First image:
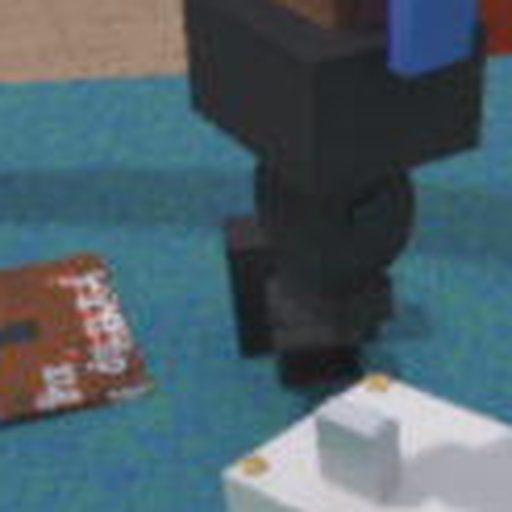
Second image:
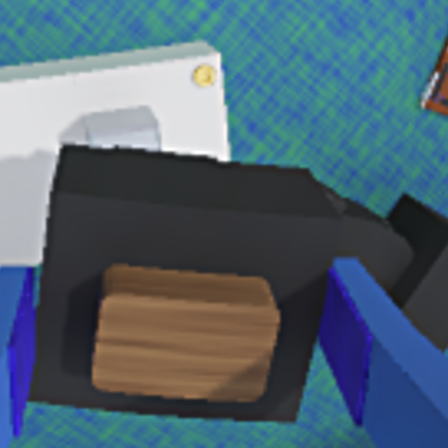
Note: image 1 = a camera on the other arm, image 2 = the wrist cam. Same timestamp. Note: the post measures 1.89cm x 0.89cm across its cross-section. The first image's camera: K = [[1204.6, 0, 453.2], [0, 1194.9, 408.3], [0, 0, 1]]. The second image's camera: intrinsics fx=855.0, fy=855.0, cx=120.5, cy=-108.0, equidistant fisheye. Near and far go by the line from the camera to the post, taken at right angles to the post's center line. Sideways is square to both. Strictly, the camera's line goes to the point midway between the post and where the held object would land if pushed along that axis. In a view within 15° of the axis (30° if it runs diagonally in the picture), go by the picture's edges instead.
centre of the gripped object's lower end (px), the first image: (335, 302)
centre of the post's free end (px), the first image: (355, 411)
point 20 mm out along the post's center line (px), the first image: (348, 338)
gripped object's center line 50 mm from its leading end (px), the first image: (333, 93)
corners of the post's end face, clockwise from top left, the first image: (320, 406), (338, 395), (390, 416), (372, 429)
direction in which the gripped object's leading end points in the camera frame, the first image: [-0.05, 0.78, 0.62]
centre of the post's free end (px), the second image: (126, 144)
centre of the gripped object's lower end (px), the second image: (161, 180)
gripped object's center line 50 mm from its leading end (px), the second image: (174, 270)
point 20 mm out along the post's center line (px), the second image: (137, 168)
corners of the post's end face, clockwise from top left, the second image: (94, 137), (155, 129), (158, 151), (97, 160)
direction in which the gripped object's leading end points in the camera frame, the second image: [0.00, 0.00, 1.00]
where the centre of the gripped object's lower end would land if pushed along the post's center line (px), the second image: (144, 147)
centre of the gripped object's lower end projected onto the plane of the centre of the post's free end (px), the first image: (344, 403)
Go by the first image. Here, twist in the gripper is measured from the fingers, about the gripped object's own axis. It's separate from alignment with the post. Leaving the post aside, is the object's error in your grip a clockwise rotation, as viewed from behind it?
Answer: Yes
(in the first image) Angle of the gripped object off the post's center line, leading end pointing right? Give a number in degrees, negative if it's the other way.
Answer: -4
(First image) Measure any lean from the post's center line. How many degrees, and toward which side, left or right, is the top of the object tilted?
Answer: 4 degrees, right
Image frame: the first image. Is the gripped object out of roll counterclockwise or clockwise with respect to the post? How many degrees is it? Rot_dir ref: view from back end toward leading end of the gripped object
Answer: clockwise, 14 degrees
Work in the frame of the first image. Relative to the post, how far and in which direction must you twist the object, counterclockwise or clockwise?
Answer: Twist it 14° counterclockwise.
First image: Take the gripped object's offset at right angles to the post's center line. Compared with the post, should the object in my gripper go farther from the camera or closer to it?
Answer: It should go closer to the camera.
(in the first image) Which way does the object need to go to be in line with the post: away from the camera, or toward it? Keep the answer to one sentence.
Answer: It needs to go toward the camera.
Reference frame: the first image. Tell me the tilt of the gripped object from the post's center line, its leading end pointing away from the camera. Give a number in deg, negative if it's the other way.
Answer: +6
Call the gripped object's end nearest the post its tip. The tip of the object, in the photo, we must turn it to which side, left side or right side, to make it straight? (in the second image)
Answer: left
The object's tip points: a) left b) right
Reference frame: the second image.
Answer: b
